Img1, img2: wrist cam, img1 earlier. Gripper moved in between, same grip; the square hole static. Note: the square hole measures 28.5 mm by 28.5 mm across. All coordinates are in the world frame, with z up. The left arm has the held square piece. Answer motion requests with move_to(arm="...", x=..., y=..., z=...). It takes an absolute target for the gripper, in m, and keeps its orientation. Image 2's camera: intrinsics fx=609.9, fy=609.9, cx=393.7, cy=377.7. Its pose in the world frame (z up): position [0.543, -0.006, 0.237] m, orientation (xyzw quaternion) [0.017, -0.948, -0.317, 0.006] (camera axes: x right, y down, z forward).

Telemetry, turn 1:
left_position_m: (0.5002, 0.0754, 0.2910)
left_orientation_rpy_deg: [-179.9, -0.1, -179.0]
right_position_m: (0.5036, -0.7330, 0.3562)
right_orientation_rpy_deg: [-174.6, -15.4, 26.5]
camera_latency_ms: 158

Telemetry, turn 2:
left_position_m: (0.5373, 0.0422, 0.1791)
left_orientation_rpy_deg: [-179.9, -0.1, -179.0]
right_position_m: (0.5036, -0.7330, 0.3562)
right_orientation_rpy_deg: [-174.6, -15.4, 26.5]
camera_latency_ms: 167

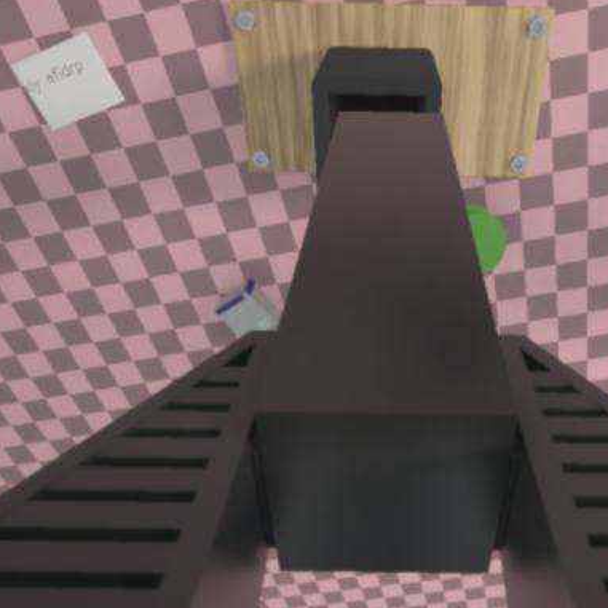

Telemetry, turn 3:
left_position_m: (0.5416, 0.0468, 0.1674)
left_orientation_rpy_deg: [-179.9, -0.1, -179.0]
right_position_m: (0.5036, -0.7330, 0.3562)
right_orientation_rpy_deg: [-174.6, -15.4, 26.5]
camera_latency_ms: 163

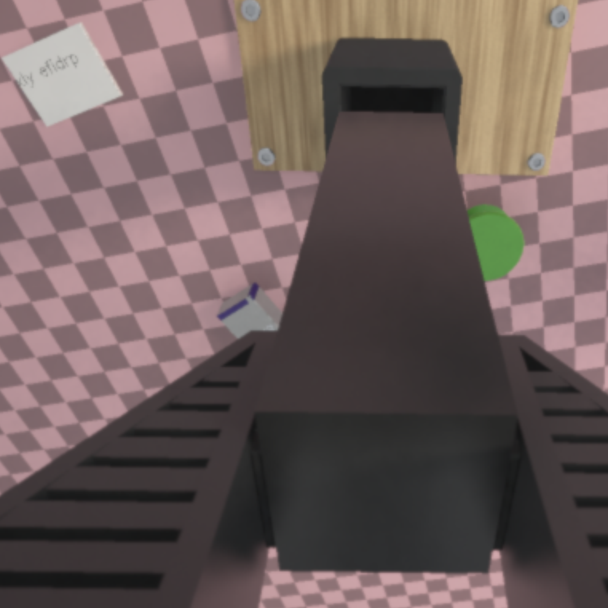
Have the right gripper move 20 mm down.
move_to(arm="right", x=0.5036, y=-0.7330, z=0.3362)

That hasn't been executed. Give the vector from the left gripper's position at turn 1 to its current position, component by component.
(0.0414, -0.0286, -0.1236)
